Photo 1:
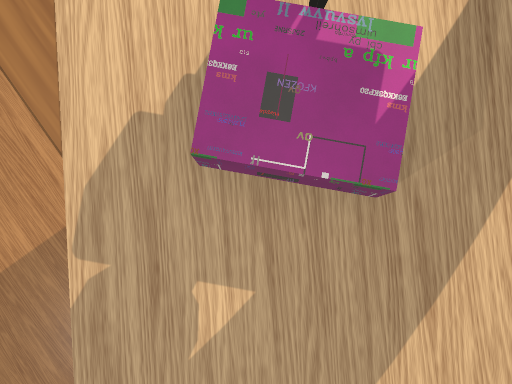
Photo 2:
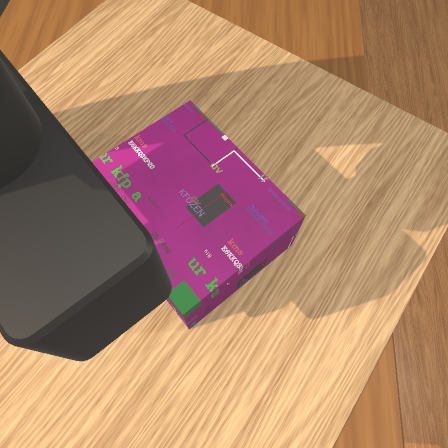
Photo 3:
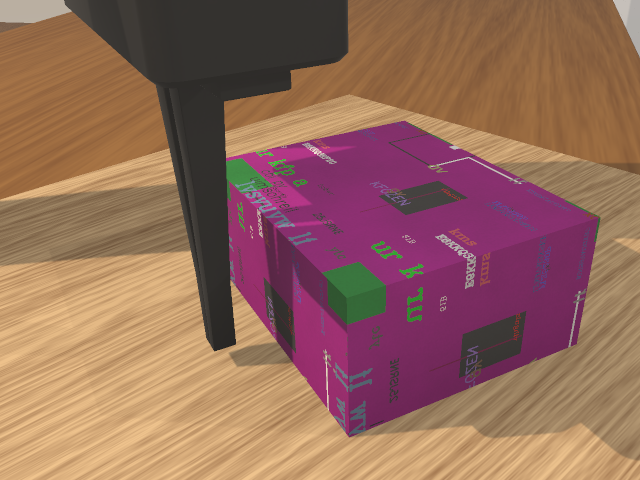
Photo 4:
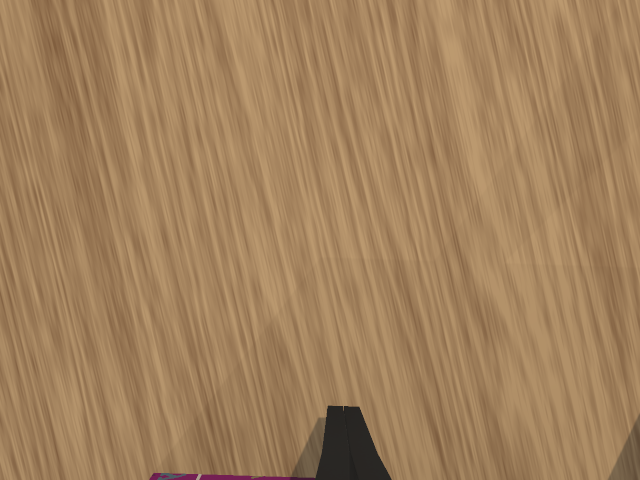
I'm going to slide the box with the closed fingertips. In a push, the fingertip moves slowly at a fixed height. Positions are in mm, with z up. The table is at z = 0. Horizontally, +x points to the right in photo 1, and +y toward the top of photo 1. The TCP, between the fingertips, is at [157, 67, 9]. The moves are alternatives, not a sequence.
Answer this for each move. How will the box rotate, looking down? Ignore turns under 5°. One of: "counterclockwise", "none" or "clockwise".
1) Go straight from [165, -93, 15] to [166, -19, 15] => counterclockwise
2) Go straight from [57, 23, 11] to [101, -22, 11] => counterclockwise
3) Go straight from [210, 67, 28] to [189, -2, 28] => clockwise
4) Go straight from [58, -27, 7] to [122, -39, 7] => counterclockwise
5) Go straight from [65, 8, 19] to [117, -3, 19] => none
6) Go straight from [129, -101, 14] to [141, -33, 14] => none
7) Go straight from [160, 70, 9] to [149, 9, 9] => none
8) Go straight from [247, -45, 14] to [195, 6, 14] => counterclockwise
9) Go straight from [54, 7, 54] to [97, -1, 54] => none
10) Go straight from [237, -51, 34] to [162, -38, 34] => clockwise
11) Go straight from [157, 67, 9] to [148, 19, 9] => none
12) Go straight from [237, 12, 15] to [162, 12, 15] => counterclockwise
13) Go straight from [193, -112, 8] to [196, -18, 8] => counterclockwise
